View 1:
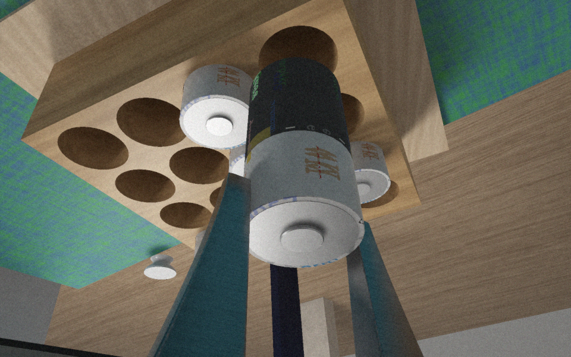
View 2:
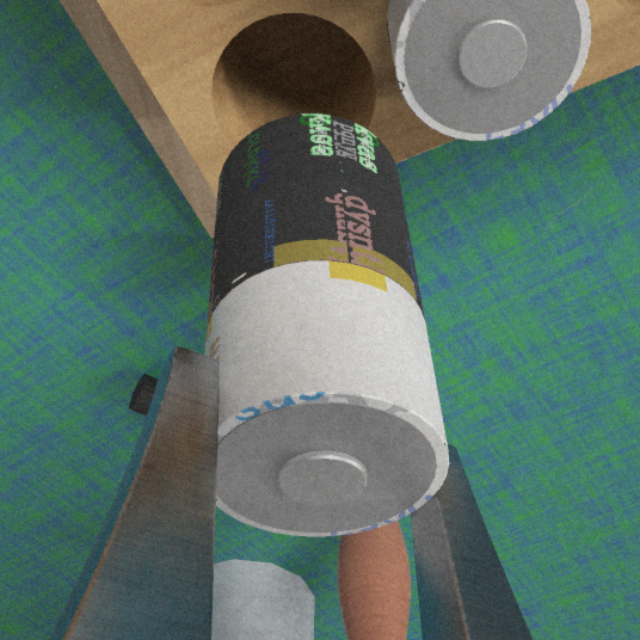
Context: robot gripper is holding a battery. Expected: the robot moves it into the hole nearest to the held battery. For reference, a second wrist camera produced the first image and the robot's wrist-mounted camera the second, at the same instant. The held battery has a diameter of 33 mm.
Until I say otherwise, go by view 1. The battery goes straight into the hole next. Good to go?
Not yet. Swing the battery's back end 6 degrees away from the viewer, pivoting on its tip. Move the battery 2.9 mm to the right and 6.2 mm away from the viewer. Then guide it straight in.

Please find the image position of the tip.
[295, 97]

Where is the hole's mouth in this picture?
[298, 61]

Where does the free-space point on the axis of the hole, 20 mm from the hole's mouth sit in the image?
[302, 93]

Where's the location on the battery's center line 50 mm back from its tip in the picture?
[300, 204]

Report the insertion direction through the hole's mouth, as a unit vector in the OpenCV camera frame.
[-0.06, -0.80, 0.59]

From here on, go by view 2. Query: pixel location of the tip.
[308, 193]

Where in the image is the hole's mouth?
[293, 97]

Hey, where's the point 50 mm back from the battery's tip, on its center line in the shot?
[319, 408]

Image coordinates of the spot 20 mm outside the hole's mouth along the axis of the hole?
[290, 143]

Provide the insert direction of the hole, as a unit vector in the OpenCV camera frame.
[0.03, -0.67, 0.75]

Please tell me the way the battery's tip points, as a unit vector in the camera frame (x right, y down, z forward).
[-0.01, -0.74, 0.67]

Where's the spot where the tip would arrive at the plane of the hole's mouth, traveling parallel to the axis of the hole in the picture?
[310, 124]

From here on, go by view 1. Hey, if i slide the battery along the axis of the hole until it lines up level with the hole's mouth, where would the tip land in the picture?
[290, 49]
